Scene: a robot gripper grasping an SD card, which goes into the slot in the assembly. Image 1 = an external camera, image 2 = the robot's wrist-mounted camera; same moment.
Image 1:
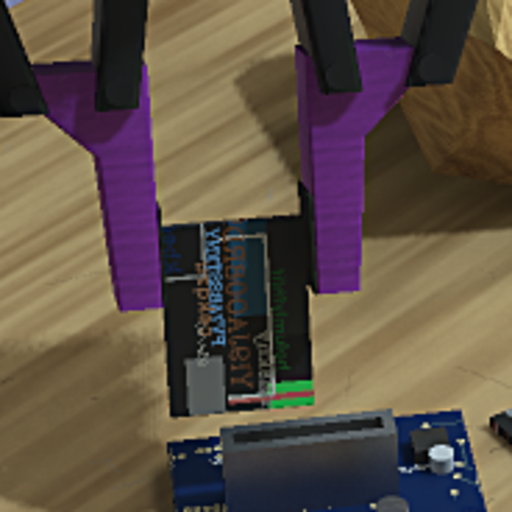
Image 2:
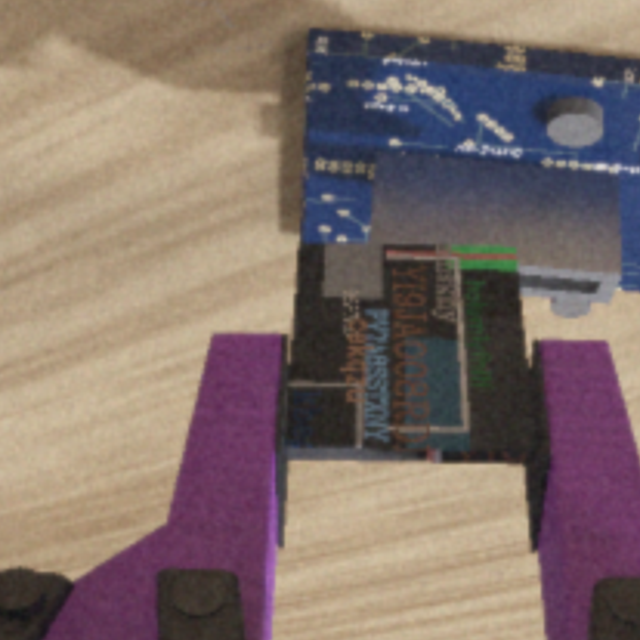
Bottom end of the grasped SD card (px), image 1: (242, 410)
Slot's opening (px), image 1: (308, 430)
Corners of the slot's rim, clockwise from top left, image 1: (232, 433), (381, 416), (383, 427), (233, 444)
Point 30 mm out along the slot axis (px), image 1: (298, 278)
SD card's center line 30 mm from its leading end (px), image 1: (231, 232)
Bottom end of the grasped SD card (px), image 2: (406, 250)
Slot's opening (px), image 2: (492, 278)
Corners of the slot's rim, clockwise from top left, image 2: (385, 262), (601, 281), (596, 294), (383, 275)
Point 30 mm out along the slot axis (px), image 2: (484, 522)
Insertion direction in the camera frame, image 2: [0.07, -0.91, 0.40]
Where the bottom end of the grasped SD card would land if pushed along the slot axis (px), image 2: (407, 242)
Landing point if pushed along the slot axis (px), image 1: (242, 415)
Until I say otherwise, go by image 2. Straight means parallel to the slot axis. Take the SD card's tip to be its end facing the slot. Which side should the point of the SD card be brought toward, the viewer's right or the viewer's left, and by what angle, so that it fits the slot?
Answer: The viewer's right, 3°
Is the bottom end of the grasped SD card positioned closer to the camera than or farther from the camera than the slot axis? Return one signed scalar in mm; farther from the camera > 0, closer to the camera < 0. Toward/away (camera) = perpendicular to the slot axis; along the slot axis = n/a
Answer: -7
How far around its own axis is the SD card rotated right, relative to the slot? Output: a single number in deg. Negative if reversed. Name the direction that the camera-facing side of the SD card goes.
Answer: -3
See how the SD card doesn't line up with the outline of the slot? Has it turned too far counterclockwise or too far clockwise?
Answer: counterclockwise
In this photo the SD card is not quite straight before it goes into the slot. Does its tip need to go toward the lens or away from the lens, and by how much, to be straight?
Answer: Toward the lens, 21°
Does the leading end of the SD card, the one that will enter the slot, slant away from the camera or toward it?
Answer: away
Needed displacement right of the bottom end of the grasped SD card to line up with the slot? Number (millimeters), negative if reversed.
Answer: 10
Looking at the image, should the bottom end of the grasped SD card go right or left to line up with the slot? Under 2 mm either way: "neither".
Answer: Right
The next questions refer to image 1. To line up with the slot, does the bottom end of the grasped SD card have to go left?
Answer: No
